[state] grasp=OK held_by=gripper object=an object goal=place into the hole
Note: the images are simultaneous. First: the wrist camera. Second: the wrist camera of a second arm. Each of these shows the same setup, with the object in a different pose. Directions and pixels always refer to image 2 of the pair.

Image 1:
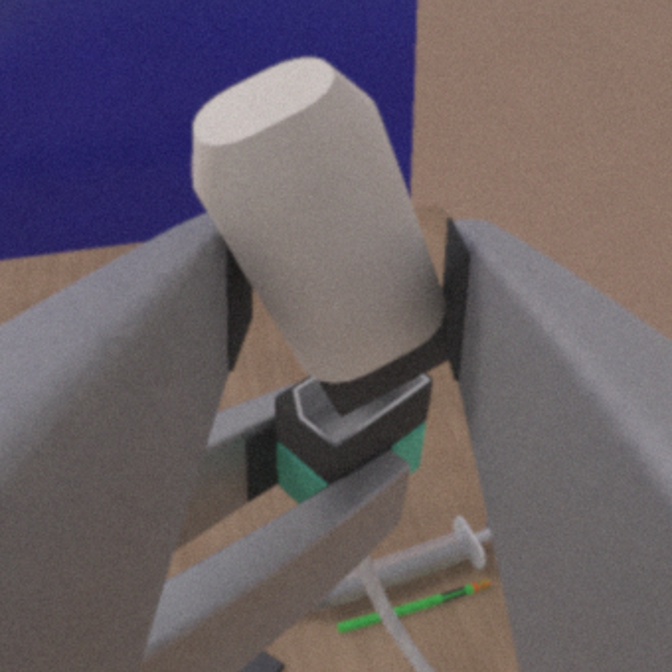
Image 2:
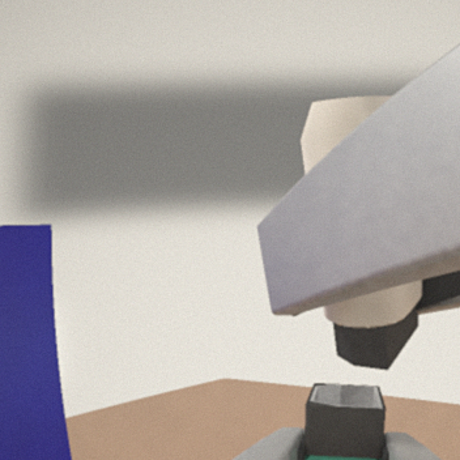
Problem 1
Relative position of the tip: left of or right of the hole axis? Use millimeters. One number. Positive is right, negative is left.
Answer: +6
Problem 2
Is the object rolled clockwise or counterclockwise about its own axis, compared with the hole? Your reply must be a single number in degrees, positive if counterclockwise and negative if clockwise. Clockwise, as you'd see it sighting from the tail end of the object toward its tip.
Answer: -24
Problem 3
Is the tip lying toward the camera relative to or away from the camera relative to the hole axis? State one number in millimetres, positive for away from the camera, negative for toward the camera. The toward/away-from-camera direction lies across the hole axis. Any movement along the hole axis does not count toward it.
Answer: 0
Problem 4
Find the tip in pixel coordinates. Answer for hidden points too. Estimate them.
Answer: (377, 344)
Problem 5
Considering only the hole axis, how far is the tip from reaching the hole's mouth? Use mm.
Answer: 10 mm

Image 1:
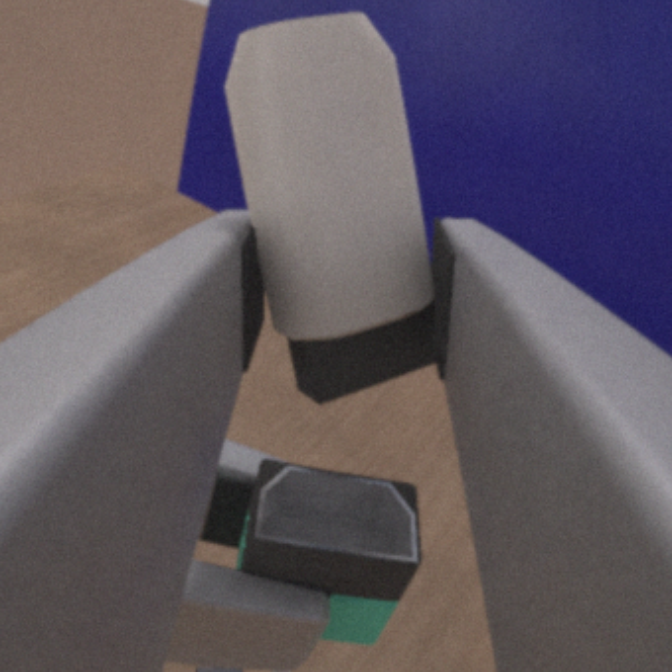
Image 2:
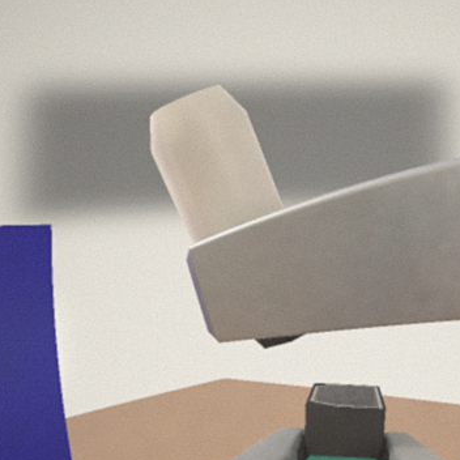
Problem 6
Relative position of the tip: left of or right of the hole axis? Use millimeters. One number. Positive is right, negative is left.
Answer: -14
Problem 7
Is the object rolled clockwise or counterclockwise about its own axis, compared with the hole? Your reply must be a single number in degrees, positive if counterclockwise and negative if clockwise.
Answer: +26
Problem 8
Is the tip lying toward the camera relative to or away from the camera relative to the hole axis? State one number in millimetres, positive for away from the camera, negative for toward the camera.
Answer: +1
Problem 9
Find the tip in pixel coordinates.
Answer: (278, 325)
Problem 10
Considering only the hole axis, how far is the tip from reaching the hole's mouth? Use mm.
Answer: 13 mm
